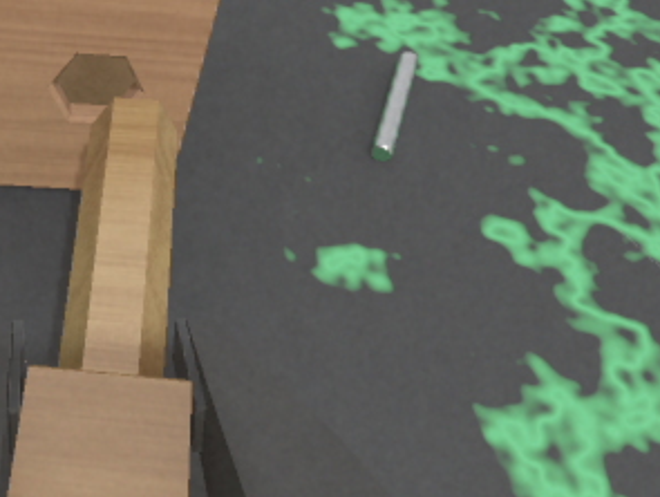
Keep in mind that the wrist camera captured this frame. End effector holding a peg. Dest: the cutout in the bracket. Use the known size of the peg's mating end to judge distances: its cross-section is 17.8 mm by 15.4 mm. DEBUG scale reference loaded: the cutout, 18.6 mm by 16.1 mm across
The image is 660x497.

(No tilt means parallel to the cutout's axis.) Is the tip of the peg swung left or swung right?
It's swung right.

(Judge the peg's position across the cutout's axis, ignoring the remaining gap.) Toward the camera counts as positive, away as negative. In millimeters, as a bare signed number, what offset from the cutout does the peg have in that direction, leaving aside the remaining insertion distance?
-2.3

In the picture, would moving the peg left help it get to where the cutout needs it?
Yes

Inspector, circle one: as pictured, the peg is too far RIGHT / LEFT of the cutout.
Right

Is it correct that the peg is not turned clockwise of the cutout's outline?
Yes
